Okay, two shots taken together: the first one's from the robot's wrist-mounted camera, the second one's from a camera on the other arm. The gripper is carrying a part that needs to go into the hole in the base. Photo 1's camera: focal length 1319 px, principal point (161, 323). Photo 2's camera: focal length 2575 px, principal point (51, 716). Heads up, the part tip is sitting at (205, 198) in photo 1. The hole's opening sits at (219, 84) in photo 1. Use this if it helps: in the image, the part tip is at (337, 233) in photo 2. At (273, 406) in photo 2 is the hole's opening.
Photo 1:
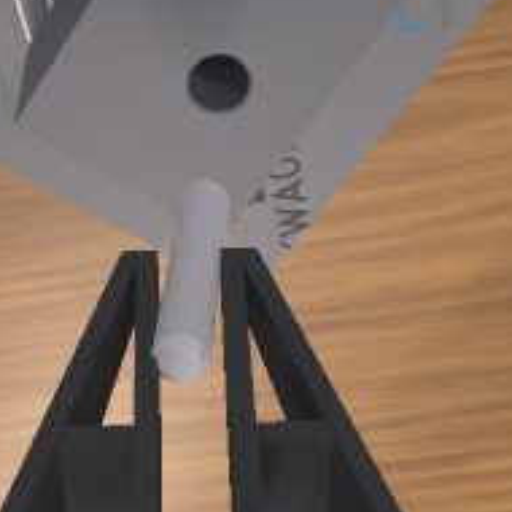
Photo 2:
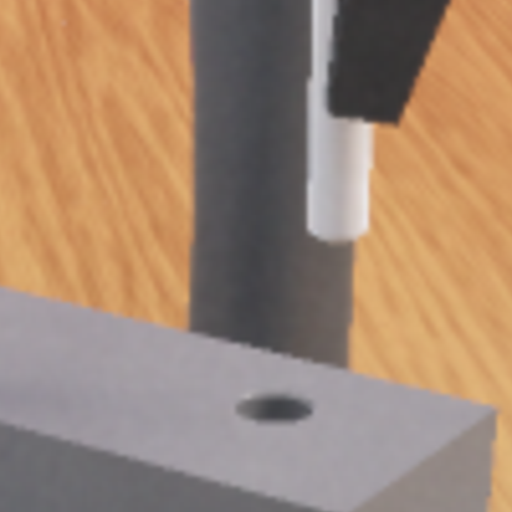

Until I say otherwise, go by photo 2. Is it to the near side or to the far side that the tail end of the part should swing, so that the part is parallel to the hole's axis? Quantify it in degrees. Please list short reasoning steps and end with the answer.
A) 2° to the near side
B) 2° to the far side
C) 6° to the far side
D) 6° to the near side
Tip at (337, 233)
10 mm back along its center line: (341, 116)
If it were straight, that would be at (344, 112)
The difference has a component of 3.8 px to the near side
At about 3.58 px/mm, that's 3.8 / 3.58 = 1.1 mm
Its tail end leans asin(1.1 / 10) = 6° that way, so its tip points to the far side
Answer: C
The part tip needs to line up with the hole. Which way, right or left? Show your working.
Tip at (337, 233), hole at (273, 406)
Gap along the axis ≈ 15.9 mm
Pushed straight in, it lands at (326, 415)
Its miss has a component of 53.4 px right
Scale that way ≈ 11.86 px/mm
Offset = 53.4 / 11.86 = 4.5 mm
Answer: left
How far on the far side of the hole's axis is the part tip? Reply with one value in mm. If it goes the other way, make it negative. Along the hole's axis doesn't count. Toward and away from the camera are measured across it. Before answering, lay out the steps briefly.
Photo 2: tip at (337, 233), hole at (273, 406)
Photo 1: tip at (205, 198), hole at (219, 84)
Let g be the gap along the axis, d the offset away from photo 2's camera, and s the offset to the right in photo 2
s ≈ 4.5 mm
In photo 2 it looks 14.1 mm out along the axis: 0.93 g + 0.38 d = 14.1
In photo 1 it looks -2.2 mm across the axis (right is positive): 0.99 d - 0.16 s = -2.2
Solving: g = 15.8 mm, d = -1.5 mm
Answer: -1.5
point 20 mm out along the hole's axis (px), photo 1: (226, 180)
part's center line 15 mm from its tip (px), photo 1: (192, 281)
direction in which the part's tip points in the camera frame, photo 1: [0.10, -0.56, 0.82]
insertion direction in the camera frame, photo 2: [0.00, 0.87, 0.49]
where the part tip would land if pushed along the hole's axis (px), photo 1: (201, 121)
